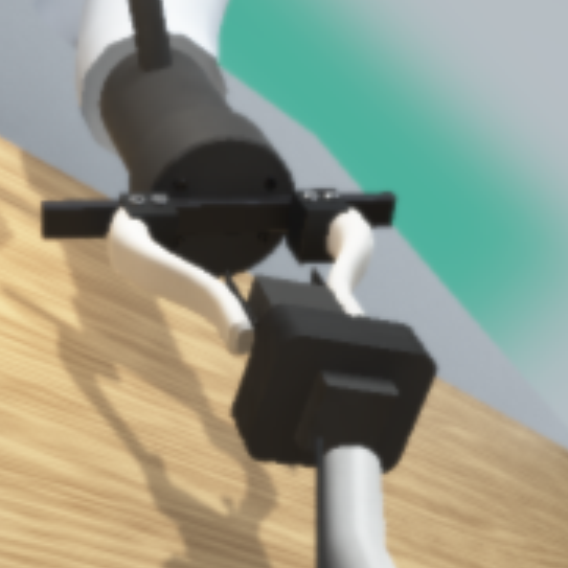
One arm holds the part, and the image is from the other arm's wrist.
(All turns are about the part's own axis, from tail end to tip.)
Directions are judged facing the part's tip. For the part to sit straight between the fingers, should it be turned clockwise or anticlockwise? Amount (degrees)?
Anticlockwise, 12°
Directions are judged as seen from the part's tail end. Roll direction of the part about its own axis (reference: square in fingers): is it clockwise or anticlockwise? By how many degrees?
Anticlockwise, 12°
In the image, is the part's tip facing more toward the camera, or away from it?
Toward
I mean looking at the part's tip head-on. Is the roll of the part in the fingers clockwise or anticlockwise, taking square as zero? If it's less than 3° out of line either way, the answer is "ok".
Clockwise
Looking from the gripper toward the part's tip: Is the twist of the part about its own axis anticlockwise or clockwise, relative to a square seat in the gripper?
Anticlockwise
